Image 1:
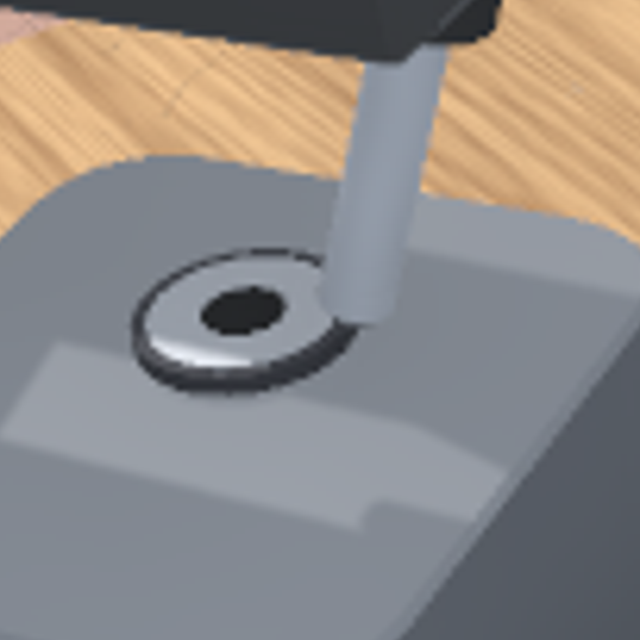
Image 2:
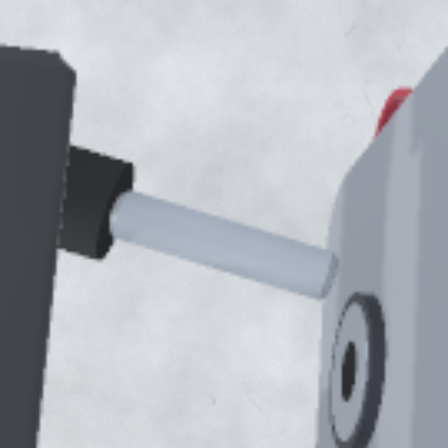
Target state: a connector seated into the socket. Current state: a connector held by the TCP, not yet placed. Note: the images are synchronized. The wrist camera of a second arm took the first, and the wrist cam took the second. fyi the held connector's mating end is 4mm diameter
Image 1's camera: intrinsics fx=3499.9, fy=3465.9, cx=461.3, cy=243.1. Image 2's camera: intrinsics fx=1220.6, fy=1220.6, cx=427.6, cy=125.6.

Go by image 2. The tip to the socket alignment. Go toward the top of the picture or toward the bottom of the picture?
down
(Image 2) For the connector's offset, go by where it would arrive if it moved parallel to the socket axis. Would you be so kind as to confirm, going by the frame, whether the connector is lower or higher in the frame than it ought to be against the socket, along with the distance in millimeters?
Higher, 7 mm
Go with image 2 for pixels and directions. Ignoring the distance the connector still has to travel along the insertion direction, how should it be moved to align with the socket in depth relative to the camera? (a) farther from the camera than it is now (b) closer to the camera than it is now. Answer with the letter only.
b
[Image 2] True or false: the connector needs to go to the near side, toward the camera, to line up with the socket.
True
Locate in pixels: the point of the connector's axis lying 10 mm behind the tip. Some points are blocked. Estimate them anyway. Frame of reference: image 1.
(387, 147)
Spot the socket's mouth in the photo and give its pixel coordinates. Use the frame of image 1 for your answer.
(243, 311)
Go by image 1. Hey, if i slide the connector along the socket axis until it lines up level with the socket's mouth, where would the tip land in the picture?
(357, 338)
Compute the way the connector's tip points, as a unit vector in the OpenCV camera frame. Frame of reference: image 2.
[0.96, 0.29, 0.02]
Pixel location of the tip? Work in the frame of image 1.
(353, 312)
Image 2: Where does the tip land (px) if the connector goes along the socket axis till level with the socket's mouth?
(354, 280)
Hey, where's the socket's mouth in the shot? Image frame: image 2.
(349, 371)
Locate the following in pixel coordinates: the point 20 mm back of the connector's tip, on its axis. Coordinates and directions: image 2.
(91, 204)
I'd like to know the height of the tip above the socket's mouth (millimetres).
2 mm
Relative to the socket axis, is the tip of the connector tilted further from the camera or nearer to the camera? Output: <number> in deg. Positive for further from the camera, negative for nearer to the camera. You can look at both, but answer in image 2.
-14
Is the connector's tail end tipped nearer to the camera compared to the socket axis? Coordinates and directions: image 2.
no
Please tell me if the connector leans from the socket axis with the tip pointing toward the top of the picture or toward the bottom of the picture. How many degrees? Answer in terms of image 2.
down, 12 degrees
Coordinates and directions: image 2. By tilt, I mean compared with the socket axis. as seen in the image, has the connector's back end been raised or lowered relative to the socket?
it's been raised.
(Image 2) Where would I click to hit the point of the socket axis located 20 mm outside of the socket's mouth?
(83, 350)
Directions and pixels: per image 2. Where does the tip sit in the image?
(334, 278)
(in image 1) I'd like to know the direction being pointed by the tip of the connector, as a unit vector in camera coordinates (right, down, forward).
[-0.19, 0.85, 0.49]
